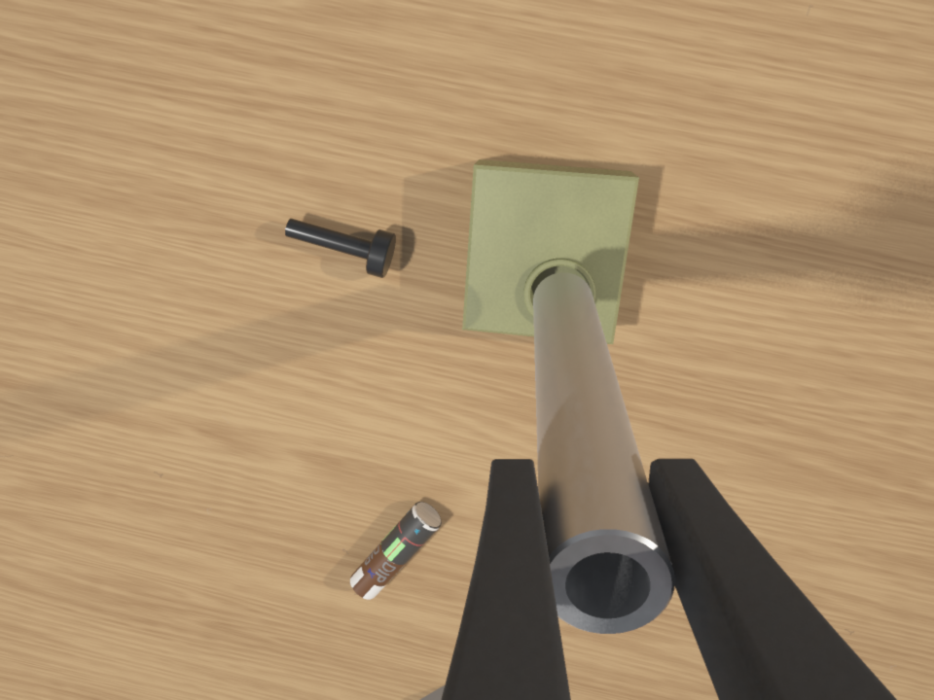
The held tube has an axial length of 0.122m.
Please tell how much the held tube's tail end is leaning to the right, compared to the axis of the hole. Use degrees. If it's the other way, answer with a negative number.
0.8

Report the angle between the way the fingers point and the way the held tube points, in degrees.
4.3°

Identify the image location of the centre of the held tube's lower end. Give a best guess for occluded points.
(562, 300)

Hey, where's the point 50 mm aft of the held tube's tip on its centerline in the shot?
(573, 368)

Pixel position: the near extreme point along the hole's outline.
(556, 266)

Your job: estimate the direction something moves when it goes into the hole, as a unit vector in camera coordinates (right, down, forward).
[0.11, -0.34, 0.93]

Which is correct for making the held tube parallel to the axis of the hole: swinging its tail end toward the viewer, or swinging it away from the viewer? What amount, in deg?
Toward, 2.1°

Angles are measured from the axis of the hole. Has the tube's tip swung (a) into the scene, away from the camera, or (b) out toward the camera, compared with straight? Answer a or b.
b

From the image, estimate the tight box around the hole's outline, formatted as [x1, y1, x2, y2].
[530, 266, 589, 322]

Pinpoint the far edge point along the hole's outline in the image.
(562, 322)

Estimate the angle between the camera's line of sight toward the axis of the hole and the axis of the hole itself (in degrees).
15.9°

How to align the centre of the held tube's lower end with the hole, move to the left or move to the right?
Left

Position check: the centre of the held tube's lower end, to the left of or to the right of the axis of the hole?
Right

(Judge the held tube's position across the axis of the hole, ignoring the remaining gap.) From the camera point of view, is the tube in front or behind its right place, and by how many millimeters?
In front, 4.9 mm

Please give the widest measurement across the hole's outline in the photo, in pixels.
59 px

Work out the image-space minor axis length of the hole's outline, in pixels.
56 px

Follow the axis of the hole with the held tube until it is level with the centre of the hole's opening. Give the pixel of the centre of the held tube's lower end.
(560, 280)
